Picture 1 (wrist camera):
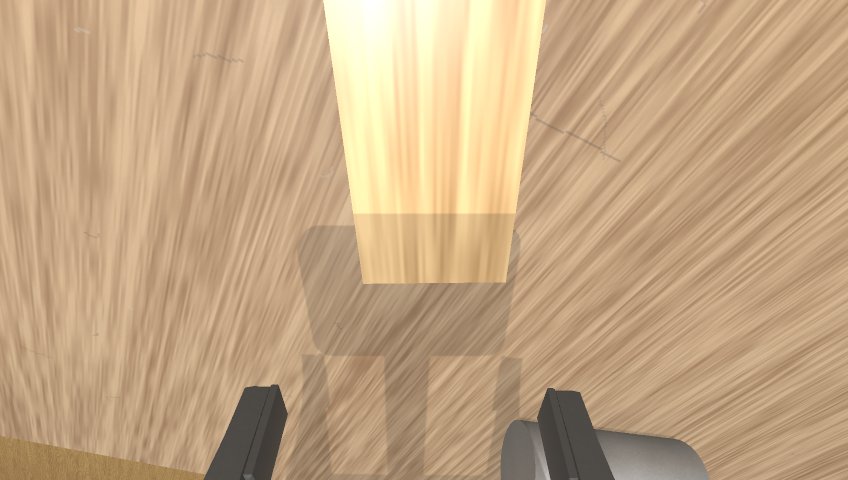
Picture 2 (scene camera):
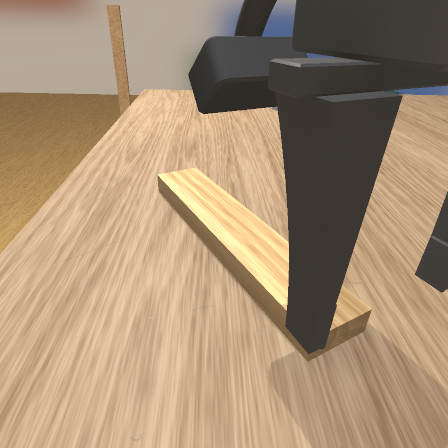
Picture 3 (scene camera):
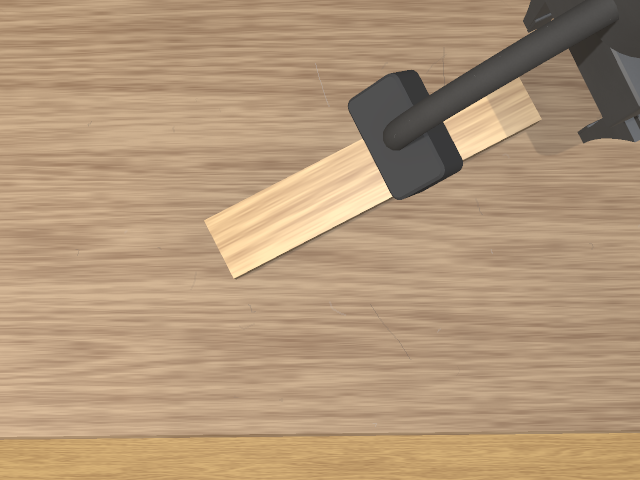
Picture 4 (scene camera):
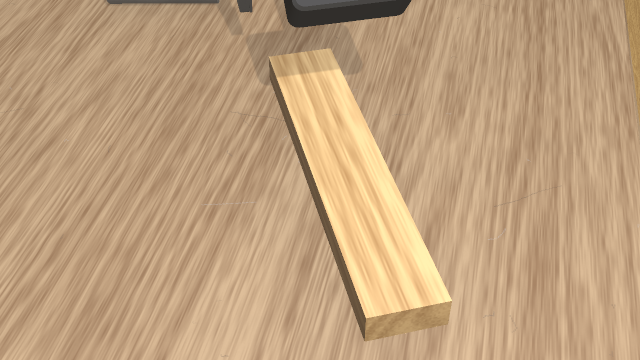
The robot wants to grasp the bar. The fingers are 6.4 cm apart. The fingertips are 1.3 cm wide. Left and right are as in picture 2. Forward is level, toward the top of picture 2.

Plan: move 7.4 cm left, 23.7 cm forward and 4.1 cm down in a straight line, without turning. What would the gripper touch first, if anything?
The bar
